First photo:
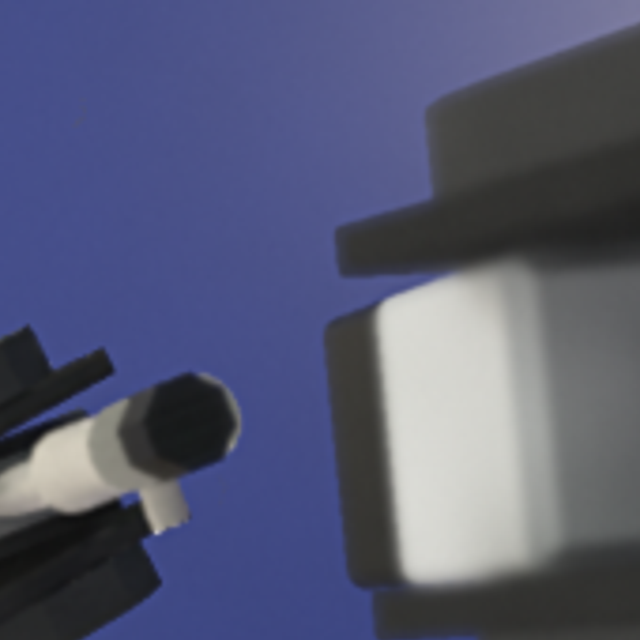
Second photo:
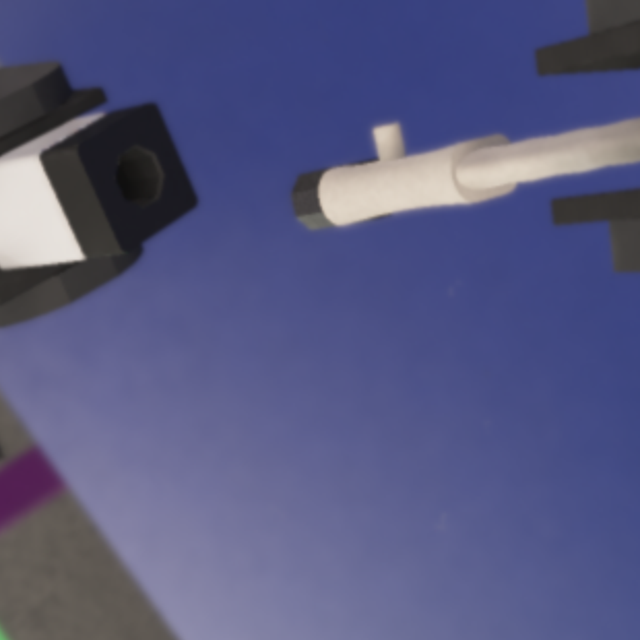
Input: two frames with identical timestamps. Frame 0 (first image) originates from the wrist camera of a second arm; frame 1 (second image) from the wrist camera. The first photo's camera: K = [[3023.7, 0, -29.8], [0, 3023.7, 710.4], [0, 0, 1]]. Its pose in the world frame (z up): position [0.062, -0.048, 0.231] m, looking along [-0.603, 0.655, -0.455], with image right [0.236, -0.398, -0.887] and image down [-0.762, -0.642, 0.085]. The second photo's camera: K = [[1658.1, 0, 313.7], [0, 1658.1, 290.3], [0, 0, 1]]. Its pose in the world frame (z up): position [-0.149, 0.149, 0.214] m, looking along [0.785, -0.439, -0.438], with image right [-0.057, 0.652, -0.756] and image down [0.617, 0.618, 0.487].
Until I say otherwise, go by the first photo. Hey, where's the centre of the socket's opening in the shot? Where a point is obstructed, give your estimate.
[464, 442]
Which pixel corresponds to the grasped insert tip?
[189, 422]
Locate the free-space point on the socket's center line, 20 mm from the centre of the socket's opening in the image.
[334, 470]
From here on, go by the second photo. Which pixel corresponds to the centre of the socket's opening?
[139, 176]
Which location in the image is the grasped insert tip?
[311, 200]
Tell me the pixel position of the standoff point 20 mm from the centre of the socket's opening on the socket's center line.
[264, 153]
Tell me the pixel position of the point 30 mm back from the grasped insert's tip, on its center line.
[560, 154]
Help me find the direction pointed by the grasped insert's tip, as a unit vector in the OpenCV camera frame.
[-0.71, 0.09, 0.70]
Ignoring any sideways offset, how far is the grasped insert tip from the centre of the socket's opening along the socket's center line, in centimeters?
2.92 cm
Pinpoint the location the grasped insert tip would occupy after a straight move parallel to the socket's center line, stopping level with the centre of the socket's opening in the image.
[121, 229]
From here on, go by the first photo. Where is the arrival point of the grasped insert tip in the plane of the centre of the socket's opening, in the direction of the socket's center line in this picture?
[352, 372]
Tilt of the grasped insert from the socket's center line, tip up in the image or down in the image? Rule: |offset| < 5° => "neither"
neither
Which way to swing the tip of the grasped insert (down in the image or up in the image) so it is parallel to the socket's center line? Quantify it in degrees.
down, 1°
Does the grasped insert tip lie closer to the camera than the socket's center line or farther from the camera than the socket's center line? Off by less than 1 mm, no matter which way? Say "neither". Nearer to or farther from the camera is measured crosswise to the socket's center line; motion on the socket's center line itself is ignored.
closer
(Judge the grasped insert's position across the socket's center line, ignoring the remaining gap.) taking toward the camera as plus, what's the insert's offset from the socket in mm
+4.7 mm
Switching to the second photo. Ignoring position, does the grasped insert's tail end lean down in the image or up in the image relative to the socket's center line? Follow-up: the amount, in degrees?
up, 1°
